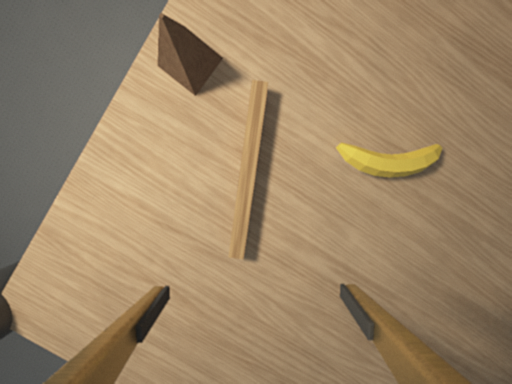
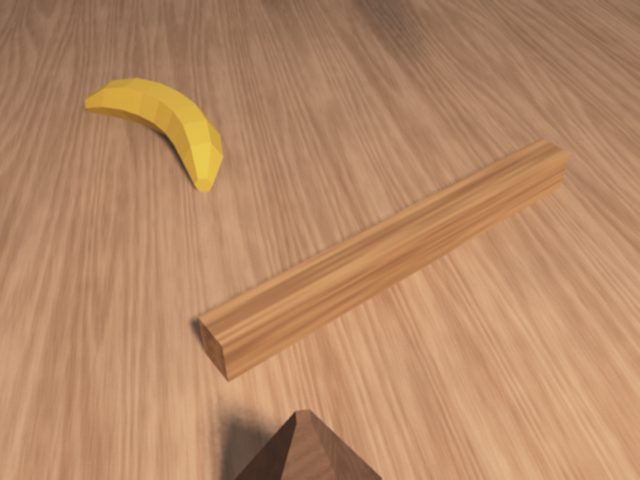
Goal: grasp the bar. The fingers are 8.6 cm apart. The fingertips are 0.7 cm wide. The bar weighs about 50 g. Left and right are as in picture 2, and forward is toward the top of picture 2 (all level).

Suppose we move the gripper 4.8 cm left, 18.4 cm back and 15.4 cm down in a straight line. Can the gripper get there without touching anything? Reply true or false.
true
